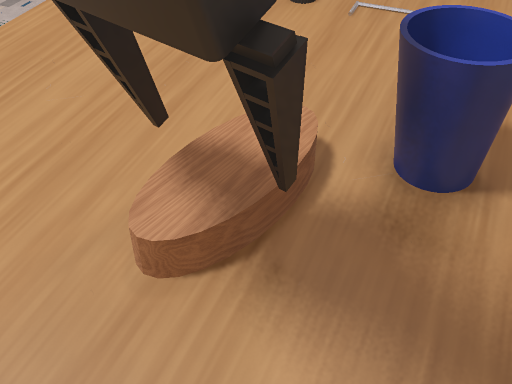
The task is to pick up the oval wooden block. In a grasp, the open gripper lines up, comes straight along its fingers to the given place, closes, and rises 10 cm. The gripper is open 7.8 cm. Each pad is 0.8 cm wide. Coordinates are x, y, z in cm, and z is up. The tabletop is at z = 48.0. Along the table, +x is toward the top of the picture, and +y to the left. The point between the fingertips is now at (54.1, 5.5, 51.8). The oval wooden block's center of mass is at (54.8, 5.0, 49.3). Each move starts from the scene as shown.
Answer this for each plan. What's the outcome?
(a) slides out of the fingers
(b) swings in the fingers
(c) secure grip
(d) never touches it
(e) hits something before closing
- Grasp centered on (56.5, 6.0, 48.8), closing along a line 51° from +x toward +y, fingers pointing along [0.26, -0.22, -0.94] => e
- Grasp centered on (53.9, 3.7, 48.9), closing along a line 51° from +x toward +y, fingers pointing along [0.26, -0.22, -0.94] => e
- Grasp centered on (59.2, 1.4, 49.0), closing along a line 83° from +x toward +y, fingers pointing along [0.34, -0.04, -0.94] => e
